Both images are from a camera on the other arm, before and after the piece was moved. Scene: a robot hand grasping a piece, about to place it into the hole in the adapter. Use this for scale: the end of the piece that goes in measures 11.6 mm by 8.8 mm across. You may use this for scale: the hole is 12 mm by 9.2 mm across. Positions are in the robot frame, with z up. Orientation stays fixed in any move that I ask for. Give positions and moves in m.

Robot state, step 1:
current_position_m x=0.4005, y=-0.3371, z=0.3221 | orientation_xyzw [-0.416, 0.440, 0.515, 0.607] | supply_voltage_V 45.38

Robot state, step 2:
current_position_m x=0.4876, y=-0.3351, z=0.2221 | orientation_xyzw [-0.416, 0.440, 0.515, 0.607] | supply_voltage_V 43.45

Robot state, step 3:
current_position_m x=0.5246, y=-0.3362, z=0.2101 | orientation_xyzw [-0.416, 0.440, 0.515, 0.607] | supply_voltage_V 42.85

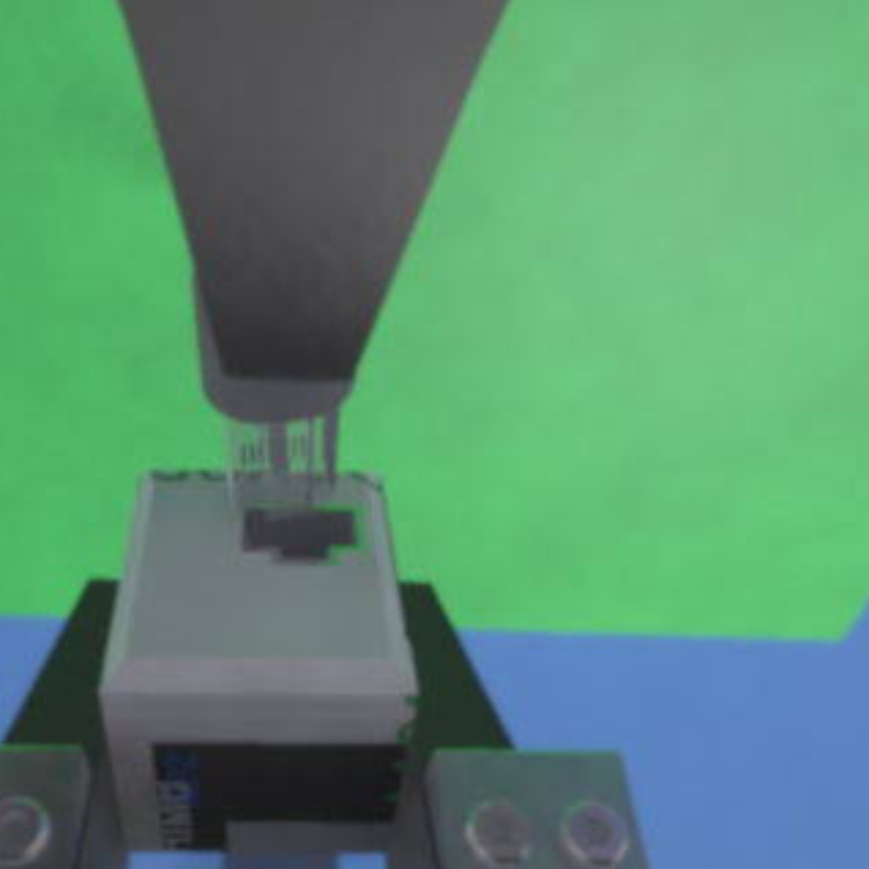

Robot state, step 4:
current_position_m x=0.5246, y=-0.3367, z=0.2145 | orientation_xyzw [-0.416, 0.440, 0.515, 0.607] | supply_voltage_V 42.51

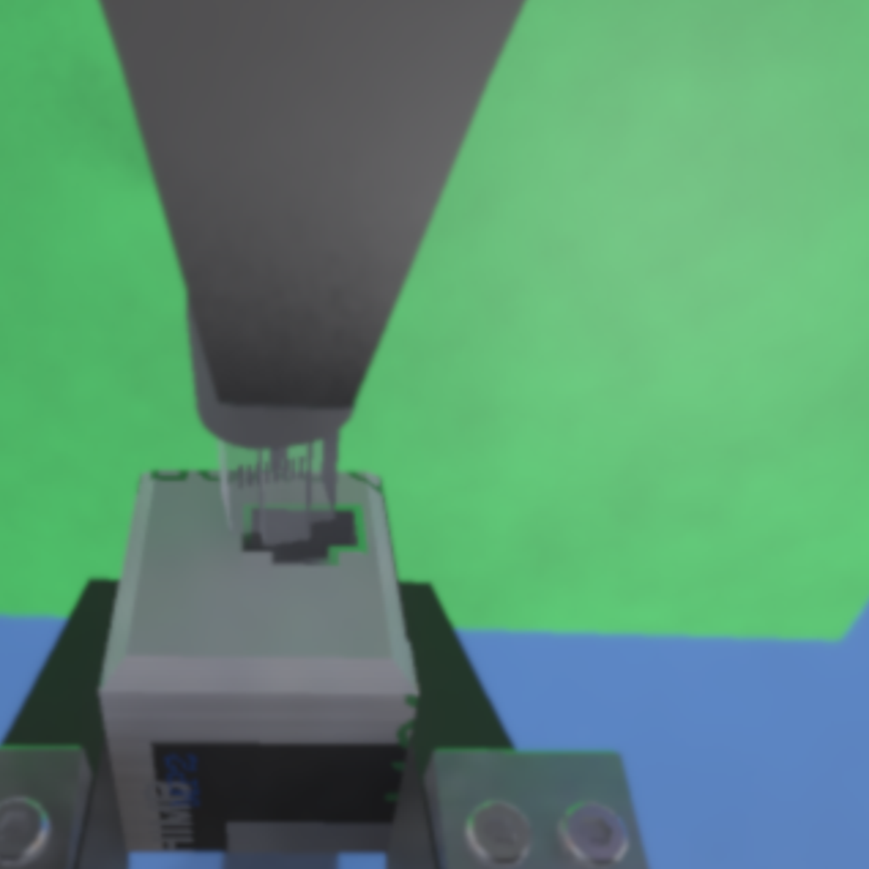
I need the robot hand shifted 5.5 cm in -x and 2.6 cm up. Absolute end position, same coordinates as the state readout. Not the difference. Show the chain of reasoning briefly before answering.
Now at x=0.5246, y=-0.3367, z=0.2145
Move by x=-0.0550, y=0.0000, z=0.0260
x: 0.5246 - 0.0550 = 0.4696
y: -0.3367 + 0.0000 = -0.3367
z: 0.2145 + 0.0260 = 0.2405
So: x=0.4696, y=-0.3367, z=0.2405
